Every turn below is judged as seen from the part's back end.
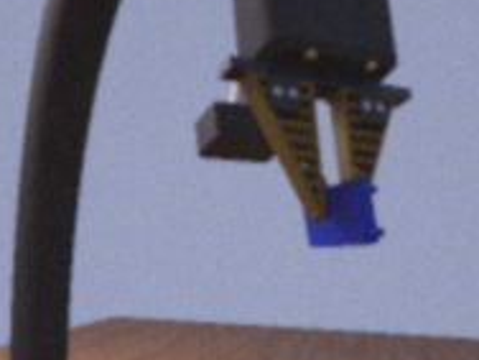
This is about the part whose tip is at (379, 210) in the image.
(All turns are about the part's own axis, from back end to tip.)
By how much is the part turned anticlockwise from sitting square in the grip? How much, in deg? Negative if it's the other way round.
-14
